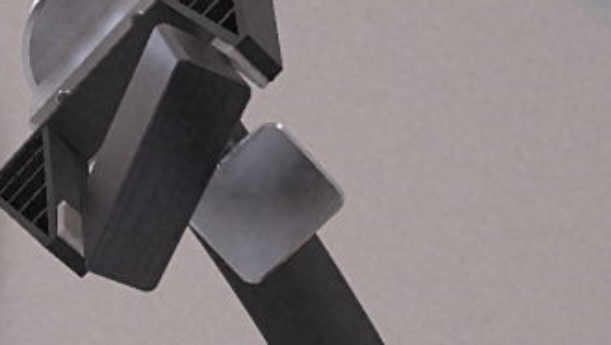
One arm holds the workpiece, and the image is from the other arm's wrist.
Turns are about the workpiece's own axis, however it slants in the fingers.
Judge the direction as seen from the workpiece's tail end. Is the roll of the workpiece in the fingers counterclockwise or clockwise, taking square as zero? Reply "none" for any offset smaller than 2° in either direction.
clockwise
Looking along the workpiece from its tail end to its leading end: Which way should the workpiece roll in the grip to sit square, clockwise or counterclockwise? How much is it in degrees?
20° counterclockwise
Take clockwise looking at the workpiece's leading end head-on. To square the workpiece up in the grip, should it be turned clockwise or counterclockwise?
clockwise
